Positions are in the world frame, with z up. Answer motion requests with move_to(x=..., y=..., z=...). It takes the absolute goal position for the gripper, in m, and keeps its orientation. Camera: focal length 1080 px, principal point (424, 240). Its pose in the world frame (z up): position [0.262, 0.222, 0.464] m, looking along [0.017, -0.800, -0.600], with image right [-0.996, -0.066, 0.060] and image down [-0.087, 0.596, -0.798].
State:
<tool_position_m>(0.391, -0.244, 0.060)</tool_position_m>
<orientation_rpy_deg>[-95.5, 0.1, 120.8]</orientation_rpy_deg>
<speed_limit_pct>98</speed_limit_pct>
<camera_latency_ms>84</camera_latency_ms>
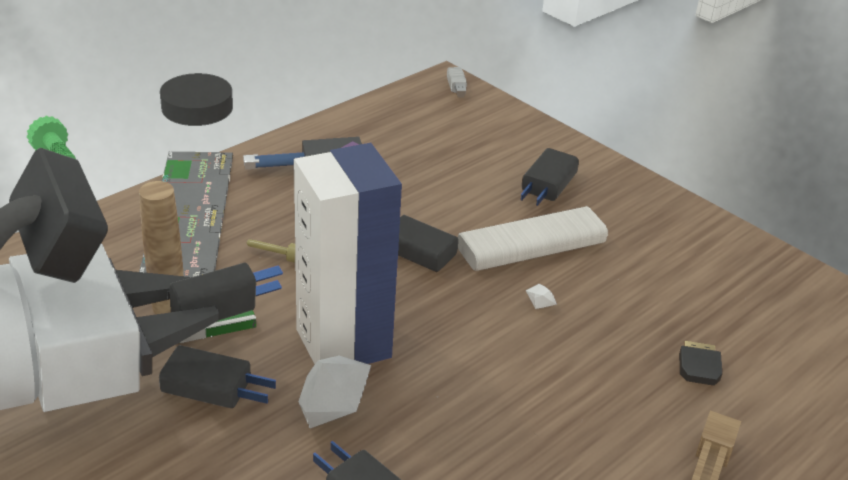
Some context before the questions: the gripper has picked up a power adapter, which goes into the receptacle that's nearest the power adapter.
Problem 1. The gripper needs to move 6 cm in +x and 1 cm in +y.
move_to(x=0.451, y=-0.234, z=0.060)
